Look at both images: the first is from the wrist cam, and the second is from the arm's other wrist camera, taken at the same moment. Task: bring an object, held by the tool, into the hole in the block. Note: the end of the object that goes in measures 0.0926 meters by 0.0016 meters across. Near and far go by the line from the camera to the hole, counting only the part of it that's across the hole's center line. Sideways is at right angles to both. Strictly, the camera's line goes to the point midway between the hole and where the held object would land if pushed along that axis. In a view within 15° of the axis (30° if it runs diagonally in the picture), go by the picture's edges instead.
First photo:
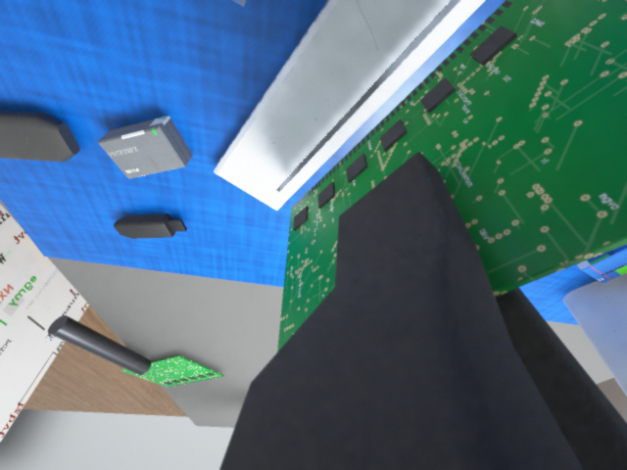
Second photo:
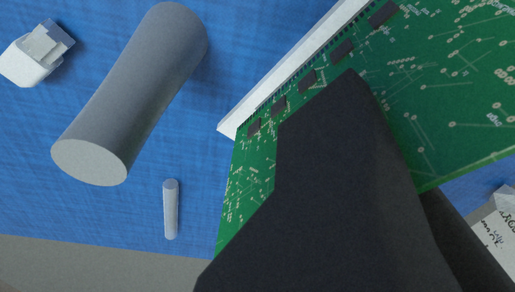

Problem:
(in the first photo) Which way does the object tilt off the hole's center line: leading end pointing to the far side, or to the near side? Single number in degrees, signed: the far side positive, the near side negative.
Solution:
-1
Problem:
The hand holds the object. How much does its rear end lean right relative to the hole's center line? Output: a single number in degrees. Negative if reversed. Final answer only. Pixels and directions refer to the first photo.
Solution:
0
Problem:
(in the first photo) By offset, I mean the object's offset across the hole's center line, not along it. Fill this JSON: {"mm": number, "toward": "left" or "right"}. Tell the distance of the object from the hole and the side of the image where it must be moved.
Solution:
{"mm": 7.8, "toward": "left"}
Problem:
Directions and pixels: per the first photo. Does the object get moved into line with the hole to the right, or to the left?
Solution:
left
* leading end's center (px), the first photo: (378, 125)
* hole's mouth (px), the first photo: (351, 112)
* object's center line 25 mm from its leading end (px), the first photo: (392, 170)
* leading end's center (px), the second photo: (313, 58)
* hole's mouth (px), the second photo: (330, 41)
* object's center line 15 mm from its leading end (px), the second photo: (318, 78)
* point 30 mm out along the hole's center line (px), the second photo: (344, 79)
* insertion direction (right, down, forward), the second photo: [0.04, -0.70, 0.71]
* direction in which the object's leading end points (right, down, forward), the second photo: [0.06, -0.69, 0.72]
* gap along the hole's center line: 1.32 cm
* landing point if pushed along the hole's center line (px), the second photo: (310, 43)
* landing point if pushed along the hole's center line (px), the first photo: (373, 109)
